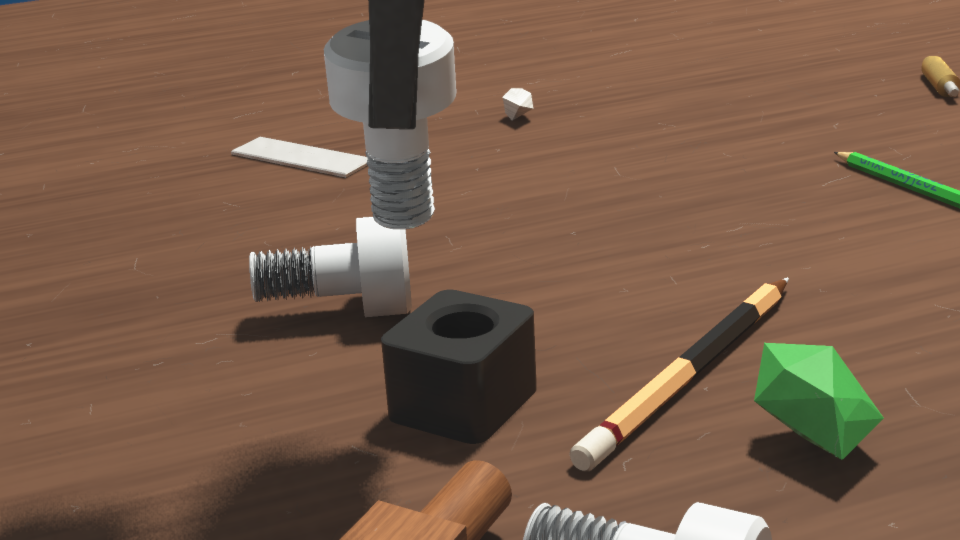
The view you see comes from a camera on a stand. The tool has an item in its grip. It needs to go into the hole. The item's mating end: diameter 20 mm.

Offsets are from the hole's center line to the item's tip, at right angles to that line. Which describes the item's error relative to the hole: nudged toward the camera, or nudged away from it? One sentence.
It's nudged toward the camera.
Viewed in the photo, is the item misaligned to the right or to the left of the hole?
Left
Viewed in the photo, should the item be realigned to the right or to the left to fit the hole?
Right
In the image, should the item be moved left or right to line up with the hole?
Right
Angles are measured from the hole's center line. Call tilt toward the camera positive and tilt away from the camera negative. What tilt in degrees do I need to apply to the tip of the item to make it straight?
+6°
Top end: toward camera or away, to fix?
away
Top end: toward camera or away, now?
toward
